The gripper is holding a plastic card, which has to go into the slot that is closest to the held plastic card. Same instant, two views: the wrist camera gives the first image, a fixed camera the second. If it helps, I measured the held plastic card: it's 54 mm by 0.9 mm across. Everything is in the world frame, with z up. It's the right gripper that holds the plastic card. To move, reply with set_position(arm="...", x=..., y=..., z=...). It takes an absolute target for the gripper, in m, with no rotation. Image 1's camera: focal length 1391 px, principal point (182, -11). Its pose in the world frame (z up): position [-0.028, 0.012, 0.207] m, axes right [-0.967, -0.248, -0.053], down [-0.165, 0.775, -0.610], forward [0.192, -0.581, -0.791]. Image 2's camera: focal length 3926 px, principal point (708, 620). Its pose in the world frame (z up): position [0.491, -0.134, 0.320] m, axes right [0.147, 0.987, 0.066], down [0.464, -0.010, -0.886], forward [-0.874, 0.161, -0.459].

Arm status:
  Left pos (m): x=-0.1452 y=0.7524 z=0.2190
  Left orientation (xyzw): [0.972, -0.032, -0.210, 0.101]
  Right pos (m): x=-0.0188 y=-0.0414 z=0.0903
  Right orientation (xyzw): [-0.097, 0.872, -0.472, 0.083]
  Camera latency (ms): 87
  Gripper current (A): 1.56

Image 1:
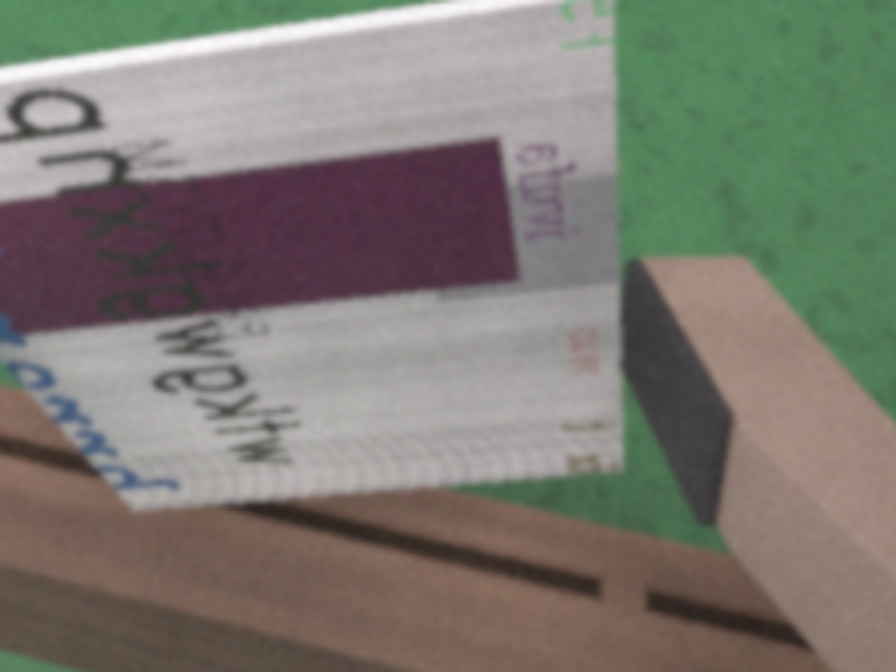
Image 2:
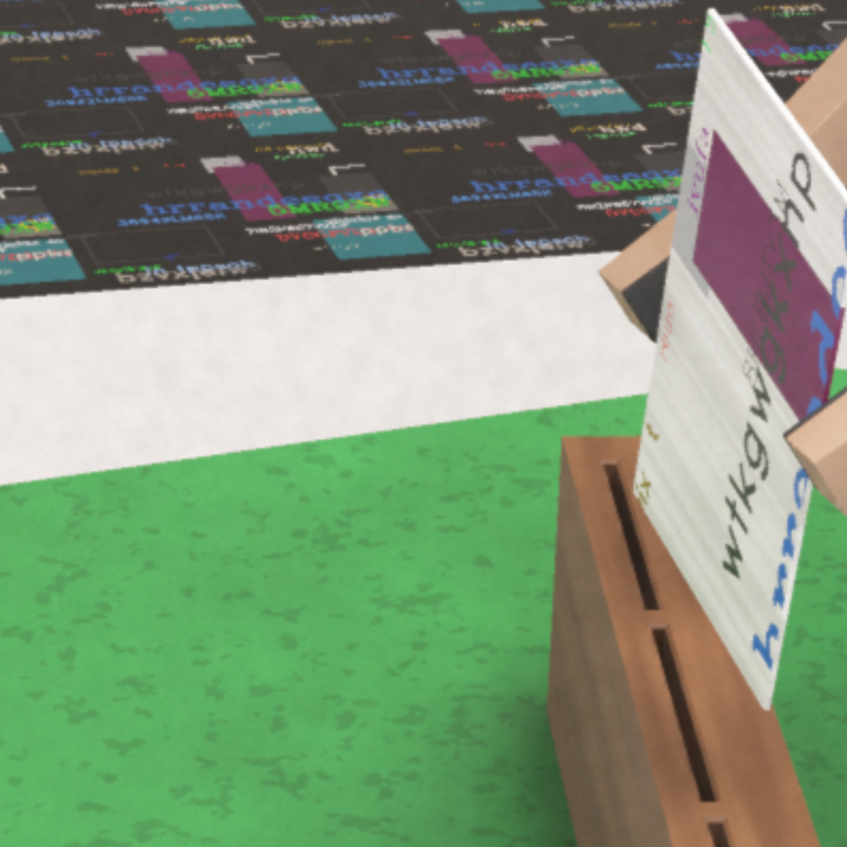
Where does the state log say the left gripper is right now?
x=-0.1452 y=0.7524 z=0.2190
